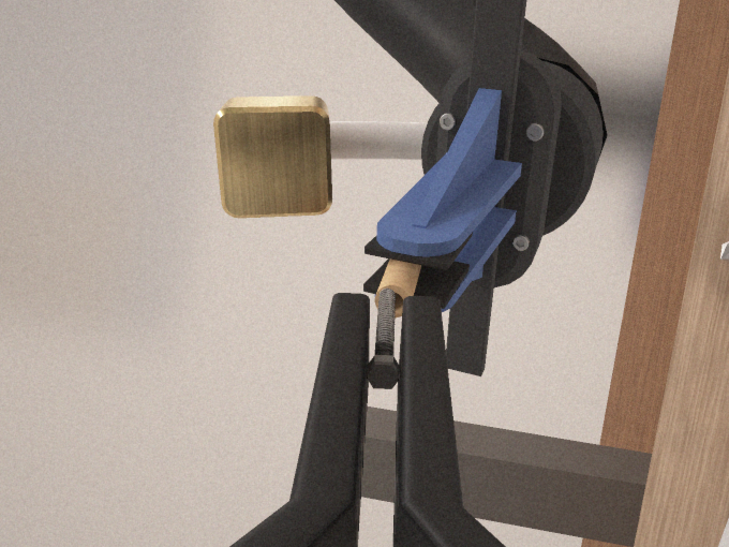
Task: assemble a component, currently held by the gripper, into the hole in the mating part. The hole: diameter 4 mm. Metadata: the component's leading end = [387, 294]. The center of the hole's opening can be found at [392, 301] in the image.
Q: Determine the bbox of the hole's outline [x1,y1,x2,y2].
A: [382, 292, 403, 311]

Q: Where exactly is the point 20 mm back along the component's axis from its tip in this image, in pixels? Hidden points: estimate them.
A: [384, 357]

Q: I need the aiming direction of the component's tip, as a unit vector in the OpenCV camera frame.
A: [0.01, -0.37, 0.93]

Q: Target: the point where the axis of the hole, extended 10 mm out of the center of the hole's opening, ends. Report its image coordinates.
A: [383, 329]

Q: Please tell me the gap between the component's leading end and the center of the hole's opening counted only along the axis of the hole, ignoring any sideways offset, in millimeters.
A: 1 mm

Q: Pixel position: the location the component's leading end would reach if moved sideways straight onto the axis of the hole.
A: [391, 305]

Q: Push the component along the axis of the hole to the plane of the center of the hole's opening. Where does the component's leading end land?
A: [388, 291]

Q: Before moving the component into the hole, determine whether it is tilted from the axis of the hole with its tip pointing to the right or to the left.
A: Left

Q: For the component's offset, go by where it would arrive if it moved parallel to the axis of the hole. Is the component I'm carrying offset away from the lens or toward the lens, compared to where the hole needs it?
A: It's offset toward the lens.
